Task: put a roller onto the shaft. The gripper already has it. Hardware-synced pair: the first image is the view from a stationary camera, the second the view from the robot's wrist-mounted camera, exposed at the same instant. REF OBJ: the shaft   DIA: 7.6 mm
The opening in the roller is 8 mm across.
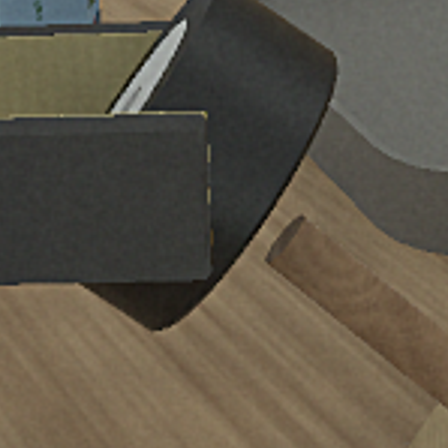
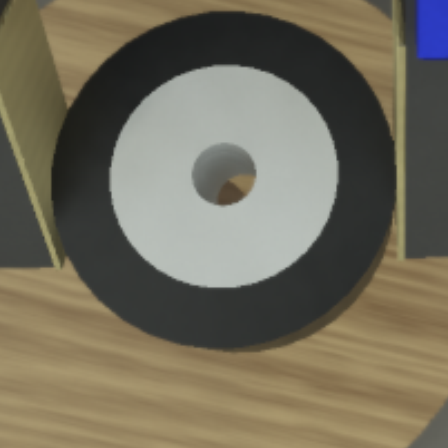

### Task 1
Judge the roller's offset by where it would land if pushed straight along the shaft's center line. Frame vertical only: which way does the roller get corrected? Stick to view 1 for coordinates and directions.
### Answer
Toward the bottom

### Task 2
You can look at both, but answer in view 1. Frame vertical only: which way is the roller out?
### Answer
Toward the top

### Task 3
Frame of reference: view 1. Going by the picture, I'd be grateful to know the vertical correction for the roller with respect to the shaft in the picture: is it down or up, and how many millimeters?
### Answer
Down, 1 mm

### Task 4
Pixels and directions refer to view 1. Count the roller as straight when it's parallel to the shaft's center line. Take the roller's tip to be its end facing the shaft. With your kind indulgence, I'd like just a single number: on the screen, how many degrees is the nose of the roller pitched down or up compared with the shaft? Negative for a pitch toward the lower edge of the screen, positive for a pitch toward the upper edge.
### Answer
+5°

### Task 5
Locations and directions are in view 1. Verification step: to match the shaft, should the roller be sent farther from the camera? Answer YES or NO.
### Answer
NO

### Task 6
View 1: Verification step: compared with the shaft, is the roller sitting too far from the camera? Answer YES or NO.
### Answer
YES

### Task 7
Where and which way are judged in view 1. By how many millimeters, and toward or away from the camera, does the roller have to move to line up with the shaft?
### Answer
4 mm toward the camera.
